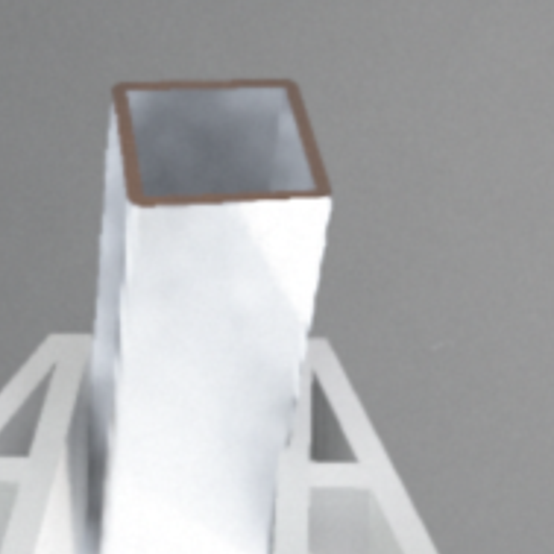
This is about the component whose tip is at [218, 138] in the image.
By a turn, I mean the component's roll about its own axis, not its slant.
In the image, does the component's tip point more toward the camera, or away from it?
Toward
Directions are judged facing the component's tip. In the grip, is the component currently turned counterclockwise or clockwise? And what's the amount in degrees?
Counterclockwise, 13°
